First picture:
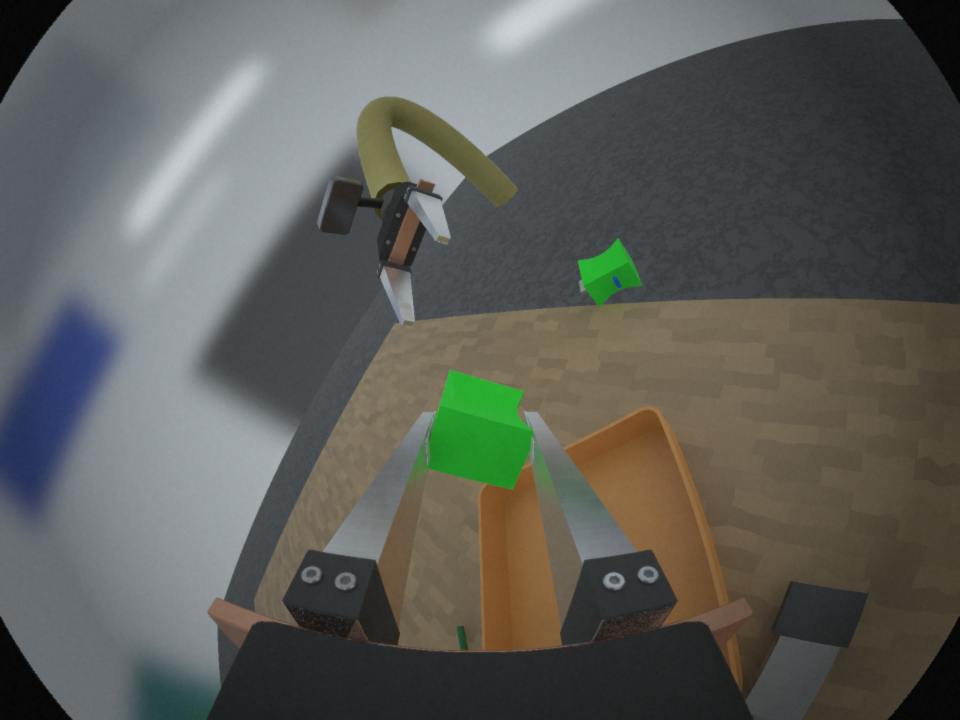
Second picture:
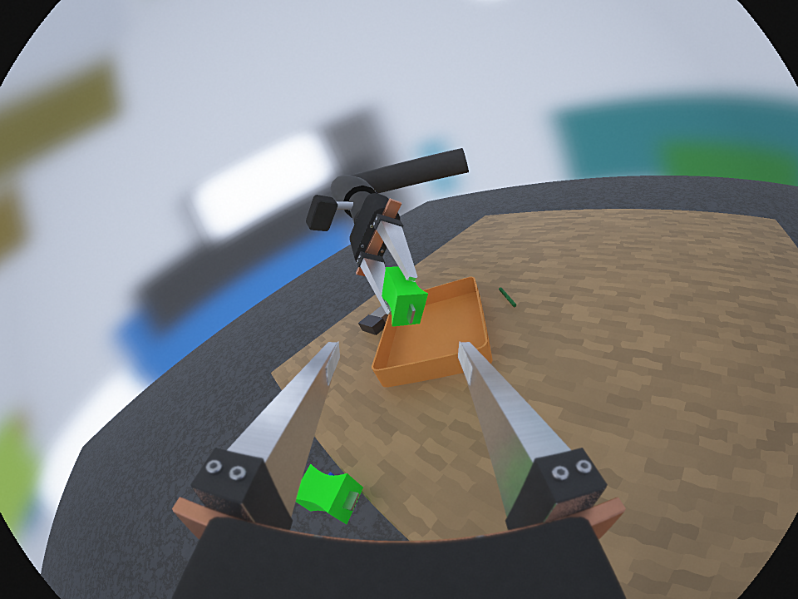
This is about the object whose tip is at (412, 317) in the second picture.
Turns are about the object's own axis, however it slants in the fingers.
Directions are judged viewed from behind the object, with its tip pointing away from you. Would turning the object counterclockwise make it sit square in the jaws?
Yes
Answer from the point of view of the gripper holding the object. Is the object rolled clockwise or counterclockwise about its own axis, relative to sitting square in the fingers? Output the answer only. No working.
Clockwise
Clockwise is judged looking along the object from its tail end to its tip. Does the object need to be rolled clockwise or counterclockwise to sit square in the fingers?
Counterclockwise
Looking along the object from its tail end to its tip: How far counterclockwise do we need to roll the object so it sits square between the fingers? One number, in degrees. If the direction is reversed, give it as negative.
17
